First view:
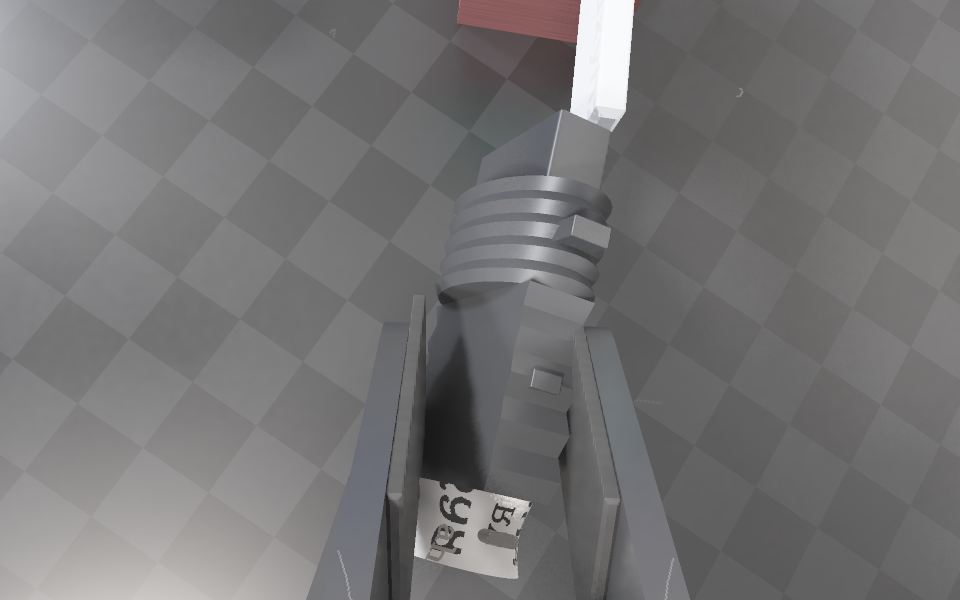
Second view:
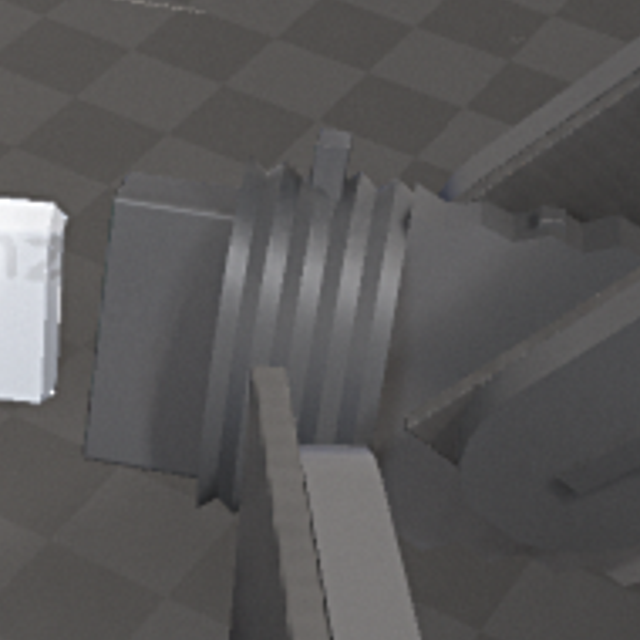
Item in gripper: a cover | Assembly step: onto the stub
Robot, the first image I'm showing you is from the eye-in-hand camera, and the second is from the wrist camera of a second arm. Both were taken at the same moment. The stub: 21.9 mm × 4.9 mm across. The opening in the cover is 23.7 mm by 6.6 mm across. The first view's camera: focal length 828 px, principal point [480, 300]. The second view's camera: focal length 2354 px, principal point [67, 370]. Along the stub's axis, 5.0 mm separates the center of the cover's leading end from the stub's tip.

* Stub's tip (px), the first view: [593, 142]
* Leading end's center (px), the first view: [542, 145]
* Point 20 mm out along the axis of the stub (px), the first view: [583, 256]
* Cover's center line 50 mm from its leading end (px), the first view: [474, 461]
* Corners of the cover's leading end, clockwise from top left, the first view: [481, 157], [562, 107], [614, 130], [526, 175]
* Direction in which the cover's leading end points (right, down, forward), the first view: [0.21, -0.95, 0.23]
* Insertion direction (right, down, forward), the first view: [0.11, -0.97, 0.22]
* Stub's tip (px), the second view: [59, 306]
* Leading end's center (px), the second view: [104, 315]
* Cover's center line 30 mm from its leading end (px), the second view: [425, 368]
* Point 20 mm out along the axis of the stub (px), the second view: [262, 327]
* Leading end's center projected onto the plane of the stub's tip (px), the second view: [51, 309]
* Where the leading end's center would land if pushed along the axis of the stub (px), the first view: [545, 115]
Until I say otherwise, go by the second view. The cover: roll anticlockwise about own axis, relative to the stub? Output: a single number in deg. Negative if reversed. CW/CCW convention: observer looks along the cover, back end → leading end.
-20
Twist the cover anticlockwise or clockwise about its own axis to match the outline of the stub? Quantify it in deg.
Anticlockwise, 20°
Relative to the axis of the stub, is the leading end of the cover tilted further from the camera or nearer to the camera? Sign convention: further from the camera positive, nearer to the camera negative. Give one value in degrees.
5
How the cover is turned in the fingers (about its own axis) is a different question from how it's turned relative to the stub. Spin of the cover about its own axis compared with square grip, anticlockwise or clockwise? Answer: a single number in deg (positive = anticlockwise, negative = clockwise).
-25
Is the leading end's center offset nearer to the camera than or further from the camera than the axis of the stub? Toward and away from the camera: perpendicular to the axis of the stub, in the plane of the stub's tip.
Nearer
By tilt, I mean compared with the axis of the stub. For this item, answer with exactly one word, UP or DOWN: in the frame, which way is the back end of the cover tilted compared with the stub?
DOWN
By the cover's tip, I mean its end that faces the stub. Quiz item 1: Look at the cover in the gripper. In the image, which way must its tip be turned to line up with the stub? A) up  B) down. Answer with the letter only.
B
